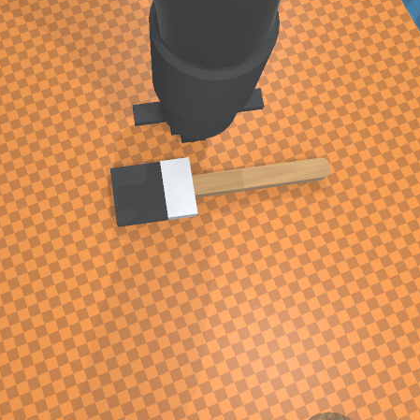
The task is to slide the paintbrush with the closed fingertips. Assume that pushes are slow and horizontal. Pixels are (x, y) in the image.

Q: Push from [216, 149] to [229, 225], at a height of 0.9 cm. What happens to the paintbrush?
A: It slides, and turns clockwise by about 35° (seen from above).
